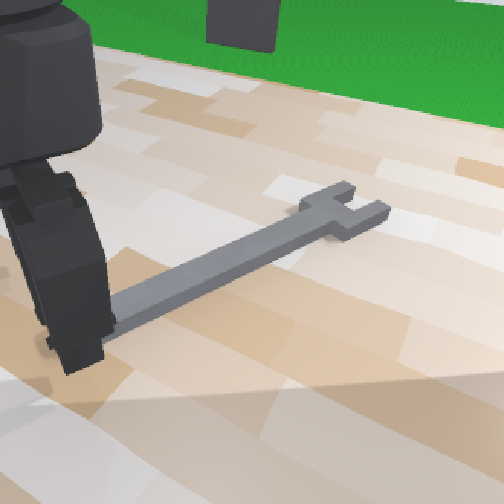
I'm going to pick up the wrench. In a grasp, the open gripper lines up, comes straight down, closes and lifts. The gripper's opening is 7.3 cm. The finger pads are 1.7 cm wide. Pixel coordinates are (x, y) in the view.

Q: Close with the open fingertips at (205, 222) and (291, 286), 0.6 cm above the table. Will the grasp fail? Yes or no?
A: No
